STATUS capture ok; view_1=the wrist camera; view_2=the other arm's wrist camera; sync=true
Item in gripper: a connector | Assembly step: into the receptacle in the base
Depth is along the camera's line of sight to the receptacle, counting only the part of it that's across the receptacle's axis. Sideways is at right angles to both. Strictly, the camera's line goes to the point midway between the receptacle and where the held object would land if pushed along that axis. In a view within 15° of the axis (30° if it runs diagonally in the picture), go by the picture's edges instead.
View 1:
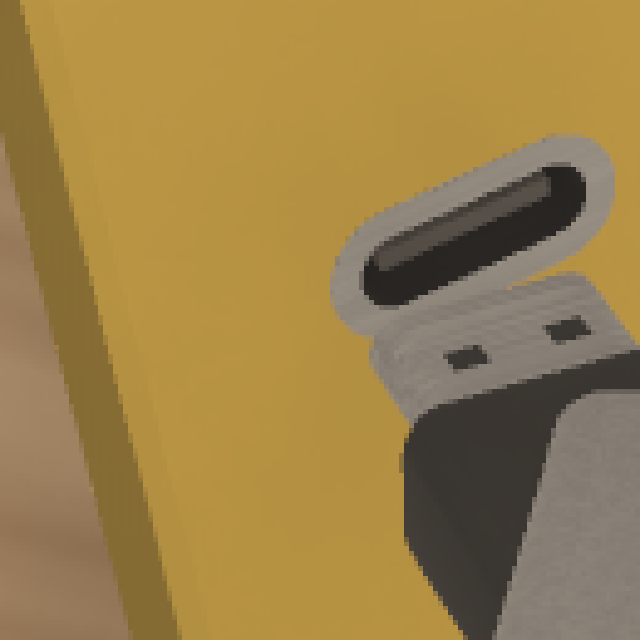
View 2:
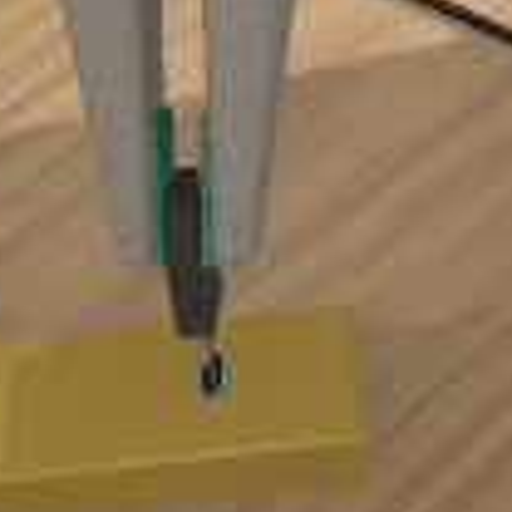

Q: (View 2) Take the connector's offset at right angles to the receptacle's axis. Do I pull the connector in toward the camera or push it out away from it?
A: Pull it in toward the camera, 2 mm.

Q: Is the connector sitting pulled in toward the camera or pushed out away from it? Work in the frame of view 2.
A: Pushed out away from the camera, 2 mm.

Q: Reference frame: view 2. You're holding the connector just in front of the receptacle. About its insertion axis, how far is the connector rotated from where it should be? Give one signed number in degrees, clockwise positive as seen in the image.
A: +9°

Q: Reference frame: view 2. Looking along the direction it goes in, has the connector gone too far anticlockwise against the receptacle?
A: No

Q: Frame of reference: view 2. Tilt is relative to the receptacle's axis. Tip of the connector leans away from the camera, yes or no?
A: No

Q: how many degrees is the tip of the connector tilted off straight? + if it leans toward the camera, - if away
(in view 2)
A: +3°
